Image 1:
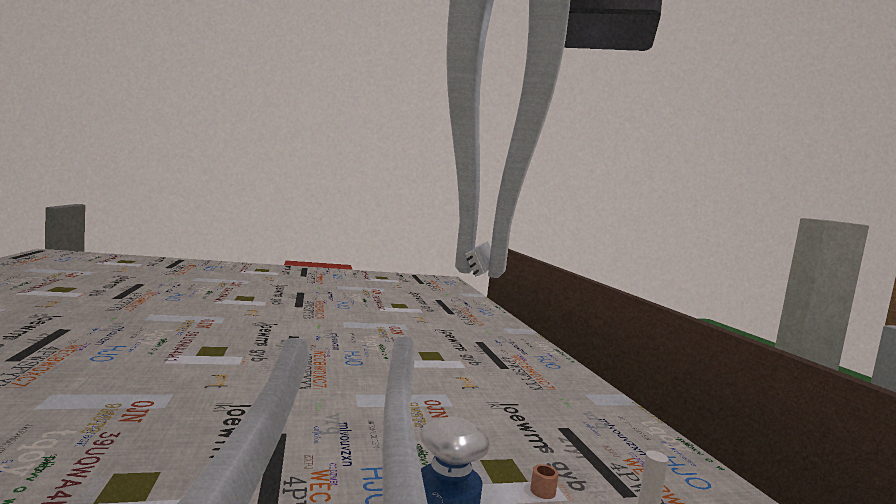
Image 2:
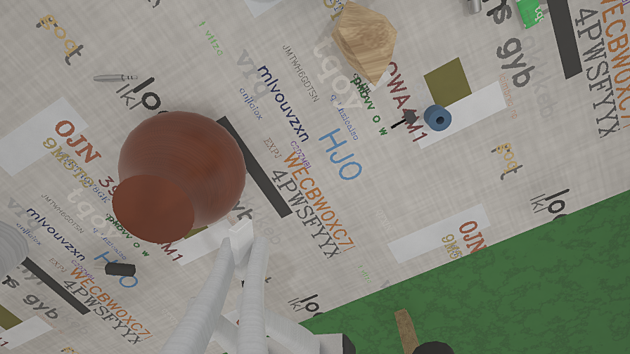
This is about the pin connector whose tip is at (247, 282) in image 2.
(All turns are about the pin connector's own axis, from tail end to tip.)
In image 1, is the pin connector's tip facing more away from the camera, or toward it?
toward
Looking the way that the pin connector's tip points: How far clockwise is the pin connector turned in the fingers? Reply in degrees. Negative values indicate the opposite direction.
30.0
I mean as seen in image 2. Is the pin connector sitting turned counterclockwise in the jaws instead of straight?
no
